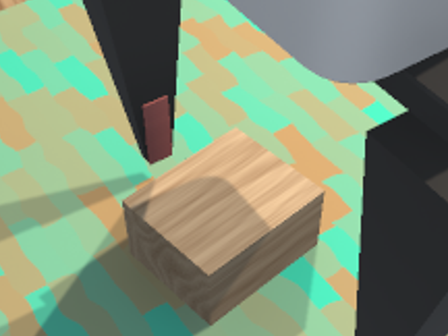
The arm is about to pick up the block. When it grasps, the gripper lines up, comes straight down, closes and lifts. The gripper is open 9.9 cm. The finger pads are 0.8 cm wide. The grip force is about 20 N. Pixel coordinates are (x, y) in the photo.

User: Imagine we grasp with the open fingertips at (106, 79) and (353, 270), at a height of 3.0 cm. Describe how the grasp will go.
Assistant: The fingers miss it, and close on air.
